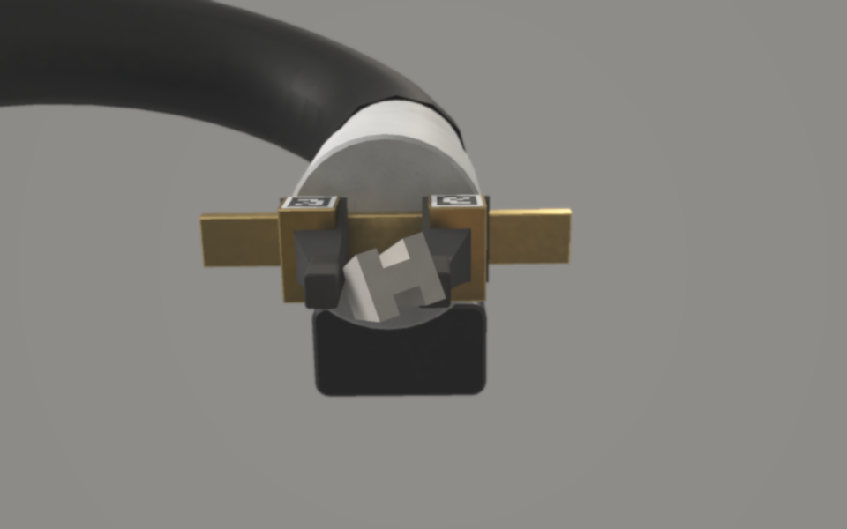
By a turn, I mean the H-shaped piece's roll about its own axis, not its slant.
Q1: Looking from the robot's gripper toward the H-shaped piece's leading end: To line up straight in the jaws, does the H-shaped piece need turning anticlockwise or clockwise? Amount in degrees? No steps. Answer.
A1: anticlockwise, 19°
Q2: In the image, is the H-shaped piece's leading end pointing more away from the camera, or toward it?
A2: toward
